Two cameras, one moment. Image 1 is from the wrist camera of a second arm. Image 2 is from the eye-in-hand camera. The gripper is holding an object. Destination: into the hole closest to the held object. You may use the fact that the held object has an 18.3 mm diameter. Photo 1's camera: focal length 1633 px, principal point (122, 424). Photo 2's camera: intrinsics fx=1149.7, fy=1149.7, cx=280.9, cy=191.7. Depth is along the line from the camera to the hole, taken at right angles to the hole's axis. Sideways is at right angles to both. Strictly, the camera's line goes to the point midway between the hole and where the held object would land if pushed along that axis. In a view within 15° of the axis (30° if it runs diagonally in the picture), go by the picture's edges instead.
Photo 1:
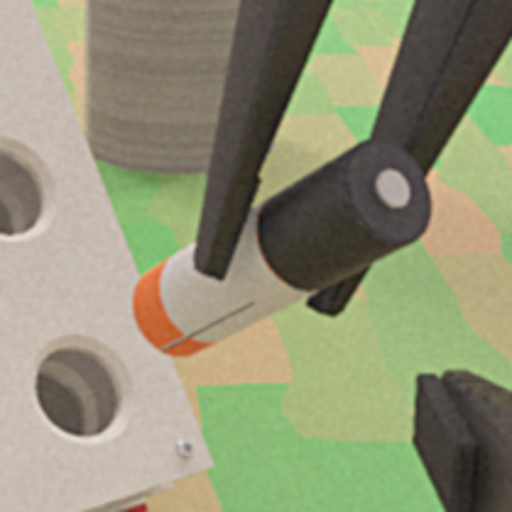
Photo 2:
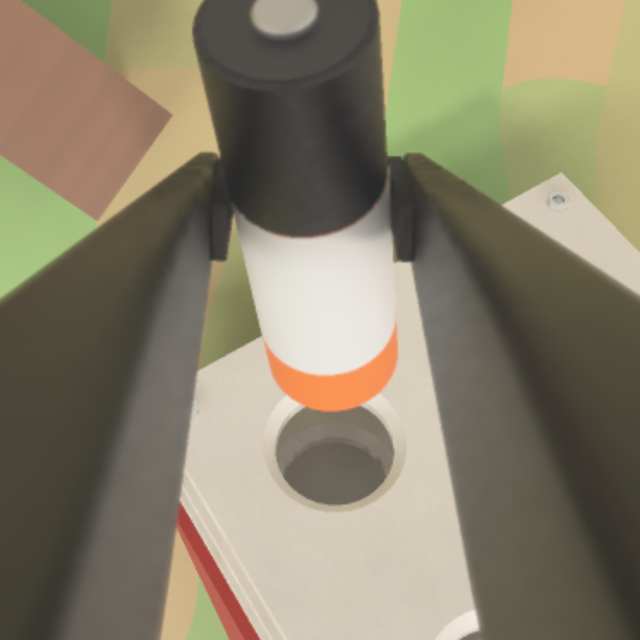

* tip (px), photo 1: (172, 312)
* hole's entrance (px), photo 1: (83, 388)
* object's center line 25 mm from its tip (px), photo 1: (246, 271)
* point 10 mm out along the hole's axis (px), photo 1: (103, 374)
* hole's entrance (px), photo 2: (334, 442)
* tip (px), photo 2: (333, 353)
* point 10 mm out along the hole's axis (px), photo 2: (334, 416)
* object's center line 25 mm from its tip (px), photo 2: (318, 253)
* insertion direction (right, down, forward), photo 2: [0.04, 0.60, 0.80]
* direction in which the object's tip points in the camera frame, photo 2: [0.11, 0.61, 0.79]
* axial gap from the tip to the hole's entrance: 38.2 mm
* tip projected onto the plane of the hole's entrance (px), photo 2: (334, 464)
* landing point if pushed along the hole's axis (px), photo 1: (86, 372)

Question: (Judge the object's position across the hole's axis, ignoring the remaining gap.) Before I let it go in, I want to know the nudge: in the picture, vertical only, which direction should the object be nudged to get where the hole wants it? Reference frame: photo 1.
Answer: Down

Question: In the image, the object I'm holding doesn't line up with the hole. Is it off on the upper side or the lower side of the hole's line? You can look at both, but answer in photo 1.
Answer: upper

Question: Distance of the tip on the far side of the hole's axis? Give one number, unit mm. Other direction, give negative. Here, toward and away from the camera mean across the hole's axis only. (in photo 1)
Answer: 3.0

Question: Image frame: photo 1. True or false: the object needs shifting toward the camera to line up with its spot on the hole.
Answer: True

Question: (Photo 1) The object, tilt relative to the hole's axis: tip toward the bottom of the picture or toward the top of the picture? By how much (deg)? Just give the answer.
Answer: 3° up

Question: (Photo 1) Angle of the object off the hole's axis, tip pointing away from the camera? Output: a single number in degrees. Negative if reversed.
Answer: -2

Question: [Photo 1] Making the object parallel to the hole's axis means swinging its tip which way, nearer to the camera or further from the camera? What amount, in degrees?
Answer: 2° further

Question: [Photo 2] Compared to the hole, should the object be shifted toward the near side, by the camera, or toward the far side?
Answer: Toward the far side, 3.9 mm.

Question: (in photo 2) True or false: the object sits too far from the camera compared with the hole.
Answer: False
